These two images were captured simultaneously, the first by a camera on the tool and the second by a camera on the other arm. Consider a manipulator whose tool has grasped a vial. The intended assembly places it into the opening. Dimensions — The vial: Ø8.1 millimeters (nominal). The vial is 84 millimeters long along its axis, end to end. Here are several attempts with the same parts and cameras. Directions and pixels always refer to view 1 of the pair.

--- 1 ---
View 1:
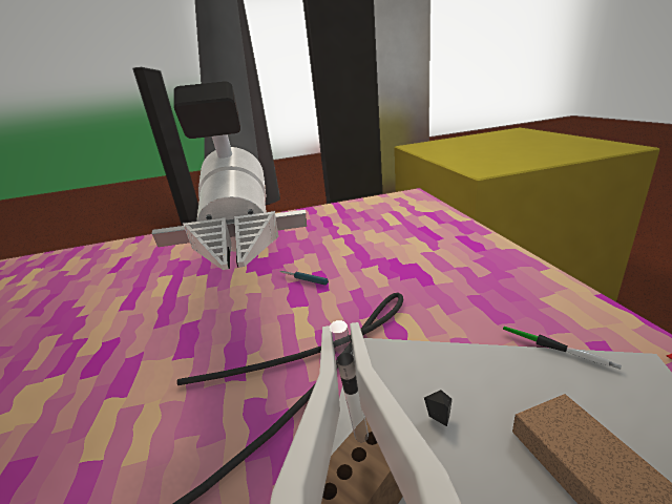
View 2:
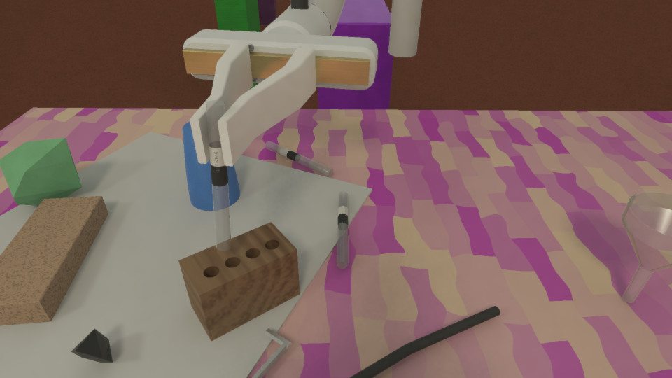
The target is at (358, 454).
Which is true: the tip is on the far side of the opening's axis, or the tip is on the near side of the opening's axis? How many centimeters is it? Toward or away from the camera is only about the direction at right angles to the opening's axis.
0.2 cm to the far side
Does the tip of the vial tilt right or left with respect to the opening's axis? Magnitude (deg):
4° right
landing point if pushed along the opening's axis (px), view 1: (363, 451)

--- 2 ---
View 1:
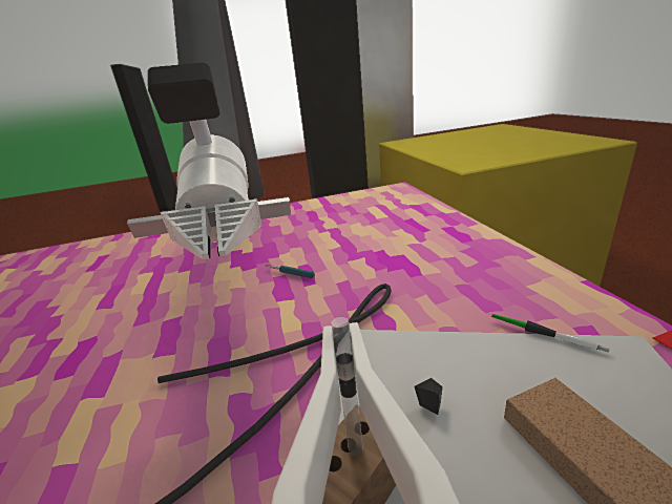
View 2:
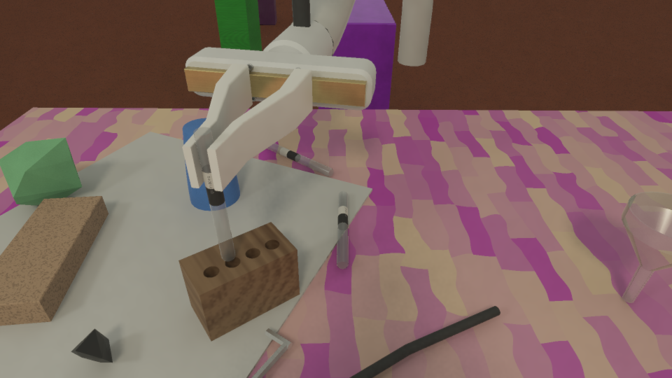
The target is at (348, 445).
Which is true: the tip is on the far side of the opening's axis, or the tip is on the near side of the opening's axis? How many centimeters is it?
0.4 cm to the near side
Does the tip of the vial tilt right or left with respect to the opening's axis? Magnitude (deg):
0°
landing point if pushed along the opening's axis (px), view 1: (356, 449)

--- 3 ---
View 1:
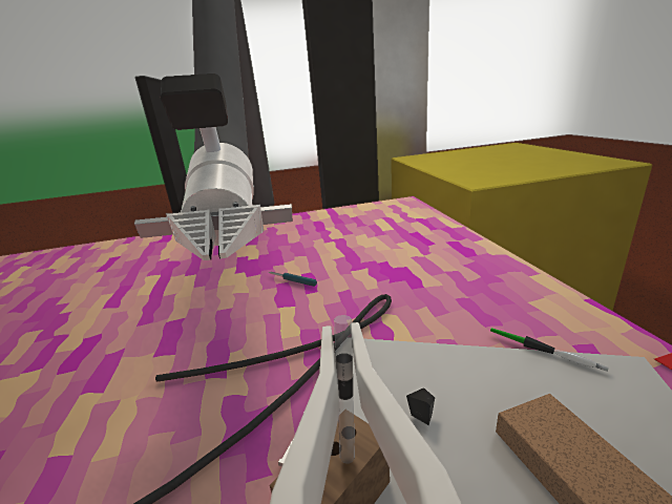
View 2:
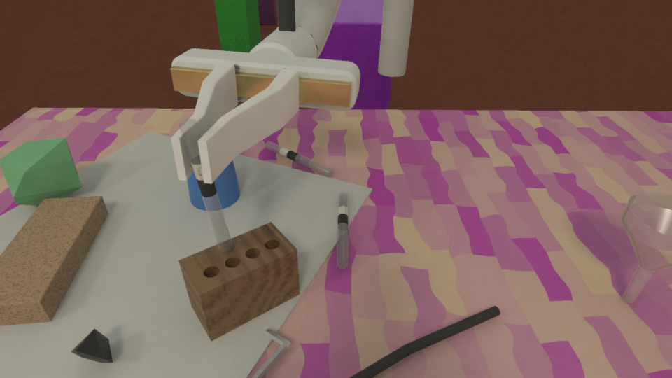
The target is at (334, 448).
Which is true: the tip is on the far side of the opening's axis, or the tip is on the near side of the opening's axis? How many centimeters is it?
0.9 cm to the near side
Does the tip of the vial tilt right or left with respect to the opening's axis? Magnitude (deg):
3° left
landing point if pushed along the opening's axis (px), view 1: (347, 461)

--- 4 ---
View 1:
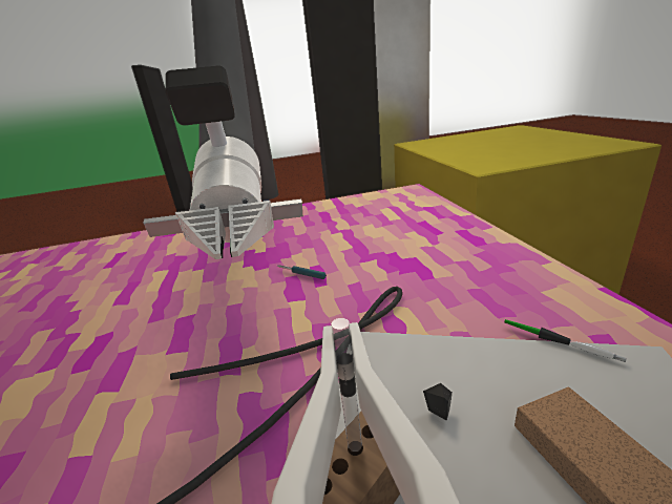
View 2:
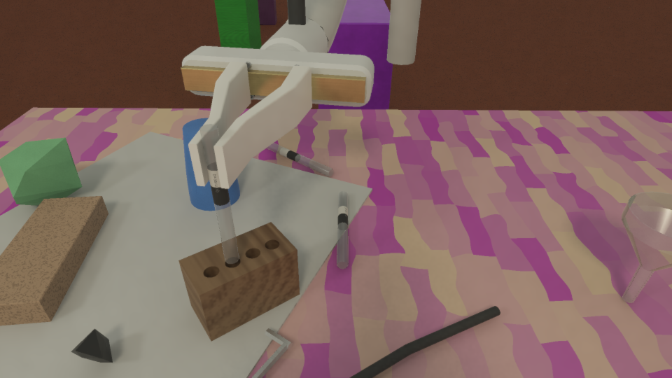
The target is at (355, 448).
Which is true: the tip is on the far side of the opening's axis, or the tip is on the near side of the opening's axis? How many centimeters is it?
0.0 cm
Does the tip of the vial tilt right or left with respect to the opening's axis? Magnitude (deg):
0°
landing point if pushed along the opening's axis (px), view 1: (355, 448)
